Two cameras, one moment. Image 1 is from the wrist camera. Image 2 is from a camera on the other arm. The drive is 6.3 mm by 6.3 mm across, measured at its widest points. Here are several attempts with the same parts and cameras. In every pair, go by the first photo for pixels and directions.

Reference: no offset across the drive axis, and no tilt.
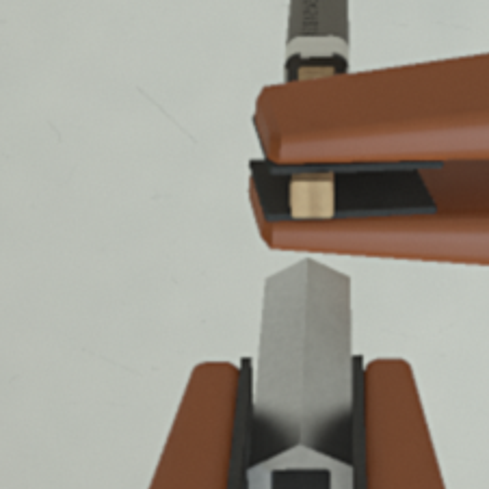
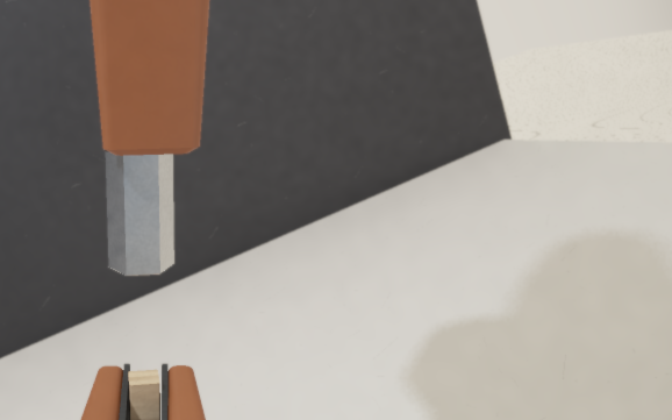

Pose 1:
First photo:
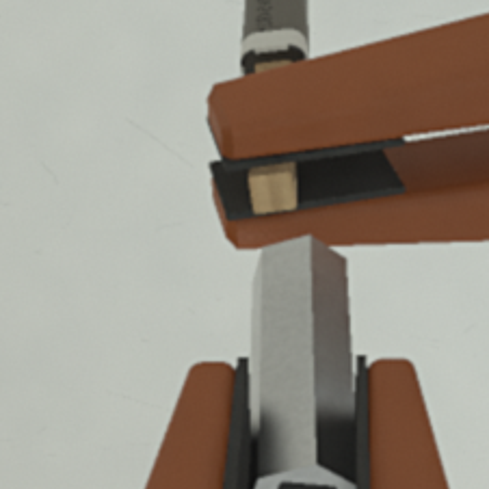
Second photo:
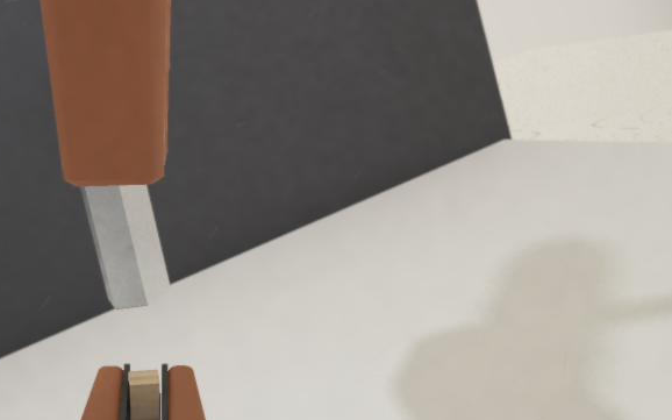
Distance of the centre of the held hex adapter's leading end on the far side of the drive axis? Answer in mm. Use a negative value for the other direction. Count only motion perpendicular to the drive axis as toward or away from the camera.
0
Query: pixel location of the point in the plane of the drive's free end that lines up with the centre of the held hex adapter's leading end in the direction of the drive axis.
(298, 193)

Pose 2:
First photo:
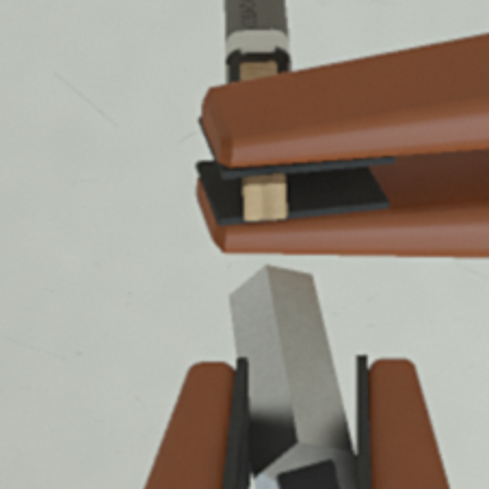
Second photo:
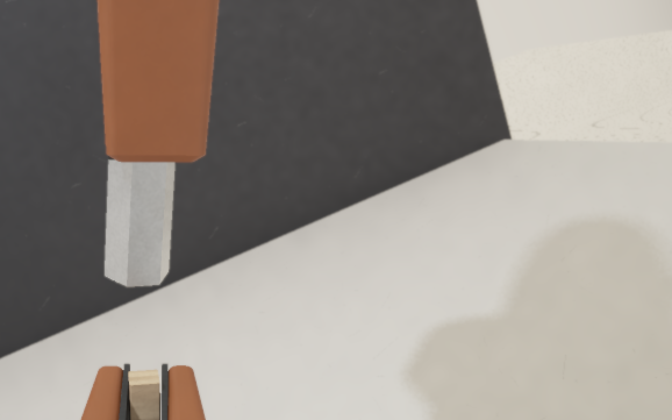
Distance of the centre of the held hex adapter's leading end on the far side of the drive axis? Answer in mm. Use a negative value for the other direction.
1
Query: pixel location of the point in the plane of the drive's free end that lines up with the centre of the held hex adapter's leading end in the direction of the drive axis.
(269, 207)

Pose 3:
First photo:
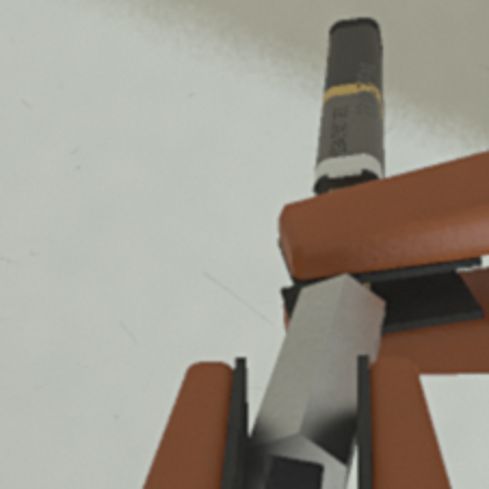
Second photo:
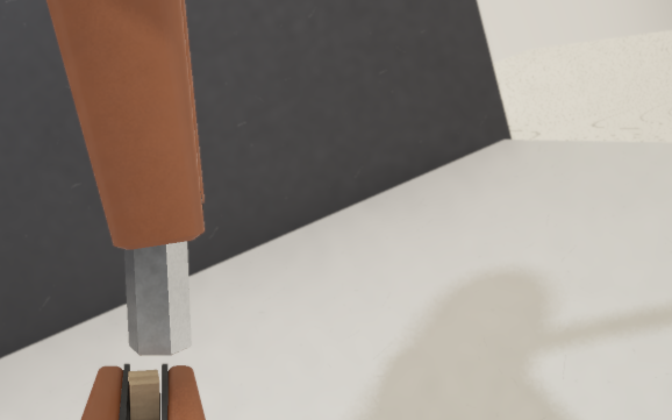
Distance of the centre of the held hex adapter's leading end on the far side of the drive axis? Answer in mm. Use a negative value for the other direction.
-3
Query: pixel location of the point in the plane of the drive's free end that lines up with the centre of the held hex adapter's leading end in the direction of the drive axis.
(342, 293)
